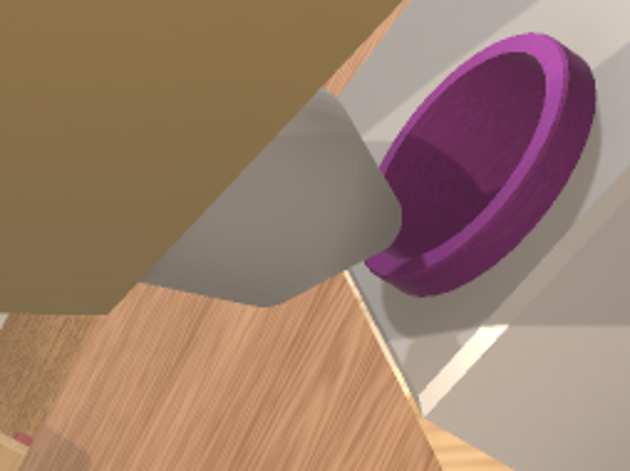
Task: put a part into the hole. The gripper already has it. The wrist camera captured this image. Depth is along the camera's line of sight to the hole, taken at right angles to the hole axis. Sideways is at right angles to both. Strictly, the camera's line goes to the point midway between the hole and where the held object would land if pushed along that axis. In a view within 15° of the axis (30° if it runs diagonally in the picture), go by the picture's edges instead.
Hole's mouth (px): (452, 155)
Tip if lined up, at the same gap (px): (431, 141)
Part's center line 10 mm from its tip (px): (320, 207)
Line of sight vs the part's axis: 49 degrees
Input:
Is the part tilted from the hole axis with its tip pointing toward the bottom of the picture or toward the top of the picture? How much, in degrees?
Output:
12 degrees up
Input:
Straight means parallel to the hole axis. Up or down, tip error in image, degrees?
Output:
Up 12°
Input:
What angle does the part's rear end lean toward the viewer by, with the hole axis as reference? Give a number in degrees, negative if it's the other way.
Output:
17
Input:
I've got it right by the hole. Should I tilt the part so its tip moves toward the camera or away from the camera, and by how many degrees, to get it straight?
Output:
Tip toward the camera, 17°
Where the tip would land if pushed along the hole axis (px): (402, 236)
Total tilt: 21 degrees
